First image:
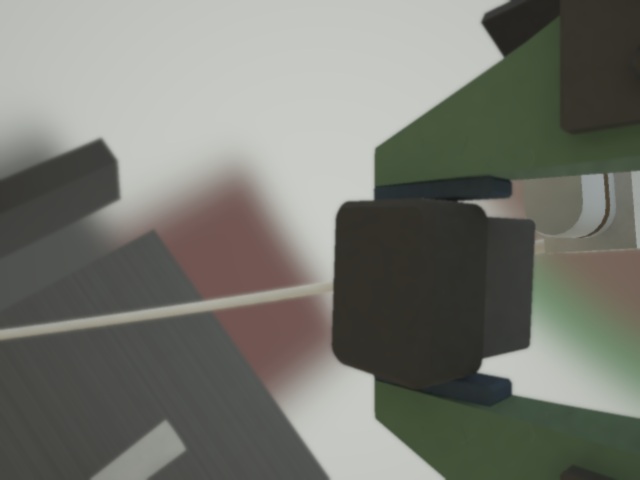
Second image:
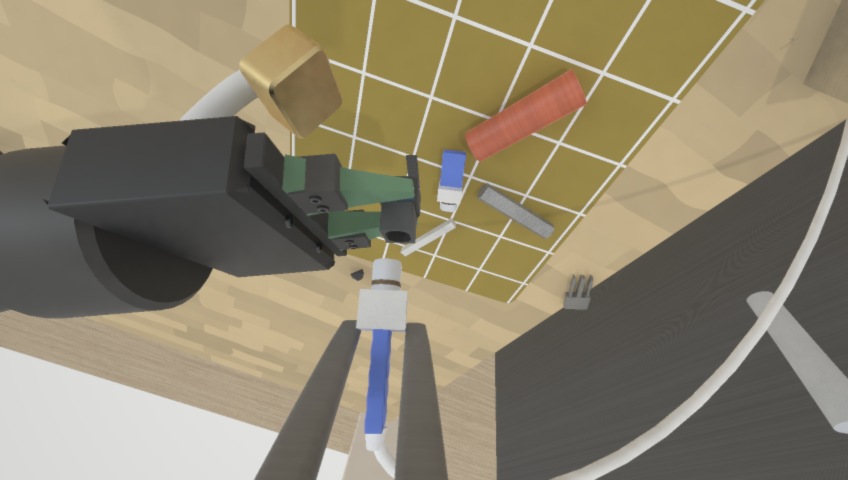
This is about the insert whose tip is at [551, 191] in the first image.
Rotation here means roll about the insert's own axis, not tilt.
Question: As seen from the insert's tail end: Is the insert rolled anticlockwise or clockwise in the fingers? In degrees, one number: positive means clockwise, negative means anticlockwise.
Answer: 0
